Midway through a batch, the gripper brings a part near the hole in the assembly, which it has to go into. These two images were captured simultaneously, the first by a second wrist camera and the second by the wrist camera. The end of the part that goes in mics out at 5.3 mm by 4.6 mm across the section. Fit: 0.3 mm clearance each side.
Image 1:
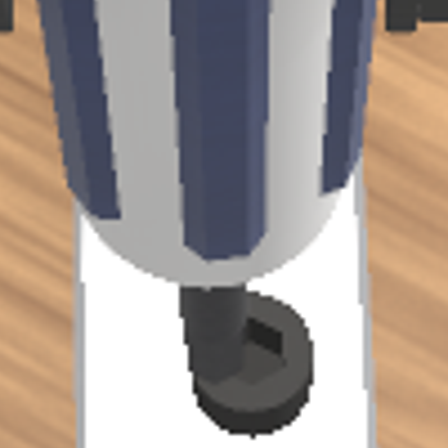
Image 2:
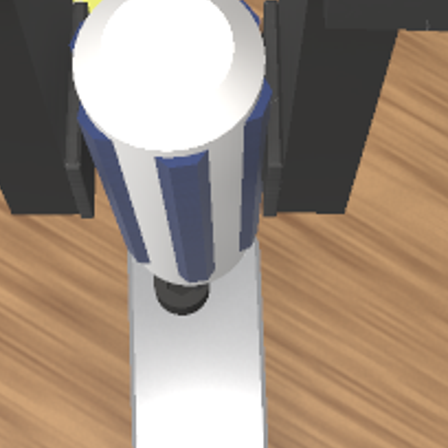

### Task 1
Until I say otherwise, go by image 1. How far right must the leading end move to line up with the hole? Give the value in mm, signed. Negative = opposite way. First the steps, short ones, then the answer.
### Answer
Leading end at [215, 356], hole at [250, 350]
Gap along the axis ≈ 0.2 mm
Pushed straight in, it lands at [215, 356]
Its miss has a component of 36.0 px left
Scale that way ≈ 12.29 px/mm
Offset = 36.0 / 12.29 = 2.9 mm
Answer: 2.9
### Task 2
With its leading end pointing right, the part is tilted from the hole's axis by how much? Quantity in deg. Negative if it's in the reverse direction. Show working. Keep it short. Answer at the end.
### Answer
Leading end at [215, 356]
50 mm back along its center line: [206, 78]
If it were straight, that would be at [193, 92]
The difference has a component of 13.8 px right
At about 16.11 px/mm, that's 13.8 / 16.11 = 0.9 mm
Its tail end leans asin(0.9 / 50) = 1° that way, so its leading end points left
Answer: -1
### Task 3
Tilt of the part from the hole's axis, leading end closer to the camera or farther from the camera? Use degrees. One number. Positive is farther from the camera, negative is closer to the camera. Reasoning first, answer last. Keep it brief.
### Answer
Leading end at [215, 356]
50 mm back along its center line: [206, 78]
If it were straight, that would be at [193, 92]
The difference has a component of 13.6 px farther from the camera
At about 14.65 px/mm, that's 13.6 / 14.65 = 0.9 mm
Its tail end leans asin(0.9 / 50) = 1° that way, so its leading end points closer to the camera
Answer: -1
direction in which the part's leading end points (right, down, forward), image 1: [-0.01, 0.34, 0.94]
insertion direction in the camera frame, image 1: [0.01, 0.32, 0.95]
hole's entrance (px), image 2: [181, 280]
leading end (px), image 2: [197, 277]
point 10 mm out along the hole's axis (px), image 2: [179, 267]
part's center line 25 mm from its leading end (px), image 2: [193, 245]
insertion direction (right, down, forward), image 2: [0.00, 0.14, 0.99]
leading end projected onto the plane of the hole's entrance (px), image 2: [197, 277]
